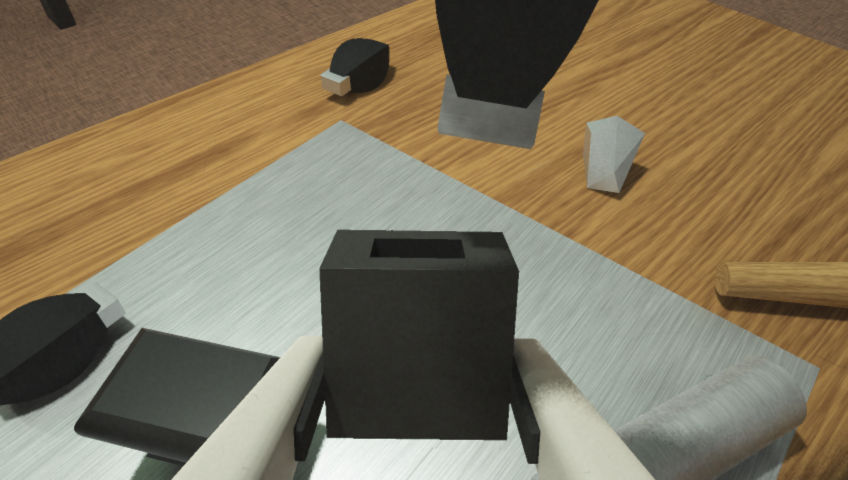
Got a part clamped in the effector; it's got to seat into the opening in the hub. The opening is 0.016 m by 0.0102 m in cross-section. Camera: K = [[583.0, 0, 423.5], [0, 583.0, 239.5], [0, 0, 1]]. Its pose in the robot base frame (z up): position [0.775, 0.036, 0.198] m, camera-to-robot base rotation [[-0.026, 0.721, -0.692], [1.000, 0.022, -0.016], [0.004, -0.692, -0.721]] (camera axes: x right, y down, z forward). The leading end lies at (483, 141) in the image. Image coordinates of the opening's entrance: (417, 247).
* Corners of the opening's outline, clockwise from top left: (374, 238), (461, 239), (465, 258), (369, 257)
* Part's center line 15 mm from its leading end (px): (501, 45)
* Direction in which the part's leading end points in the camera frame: [-0.17, 0.97, 0.19]

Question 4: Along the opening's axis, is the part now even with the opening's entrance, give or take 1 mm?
No
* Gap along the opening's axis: 19.0 mm

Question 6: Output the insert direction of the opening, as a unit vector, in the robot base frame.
[0.47, 0.00, -0.88]

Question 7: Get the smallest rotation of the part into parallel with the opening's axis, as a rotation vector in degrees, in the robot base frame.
[8, 7, 4]

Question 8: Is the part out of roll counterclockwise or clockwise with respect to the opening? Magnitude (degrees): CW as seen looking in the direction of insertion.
5 degrees clockwise

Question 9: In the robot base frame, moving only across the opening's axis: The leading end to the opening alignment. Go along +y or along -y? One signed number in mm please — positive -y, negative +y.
10.5

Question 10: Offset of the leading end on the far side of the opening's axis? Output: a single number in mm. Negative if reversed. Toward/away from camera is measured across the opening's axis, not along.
-0.7

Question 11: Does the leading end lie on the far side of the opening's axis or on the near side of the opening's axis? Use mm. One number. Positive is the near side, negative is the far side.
0.7

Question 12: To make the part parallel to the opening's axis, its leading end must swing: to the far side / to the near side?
Far side

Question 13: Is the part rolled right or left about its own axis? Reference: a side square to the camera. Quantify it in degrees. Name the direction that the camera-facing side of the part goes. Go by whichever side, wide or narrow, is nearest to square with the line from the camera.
2 degrees right

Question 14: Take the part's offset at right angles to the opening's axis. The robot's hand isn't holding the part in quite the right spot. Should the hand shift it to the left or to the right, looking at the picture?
It should shift it to the left.

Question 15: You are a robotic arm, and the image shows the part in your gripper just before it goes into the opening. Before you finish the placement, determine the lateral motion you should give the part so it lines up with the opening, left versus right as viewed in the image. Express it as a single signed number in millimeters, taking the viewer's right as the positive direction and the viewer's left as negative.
-10.5 mm

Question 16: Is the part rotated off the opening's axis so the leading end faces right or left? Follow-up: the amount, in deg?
8 degrees left

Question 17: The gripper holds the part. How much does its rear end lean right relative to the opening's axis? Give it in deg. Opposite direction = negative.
8

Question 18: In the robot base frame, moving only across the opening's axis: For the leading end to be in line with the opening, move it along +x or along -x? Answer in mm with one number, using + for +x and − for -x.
-0.9
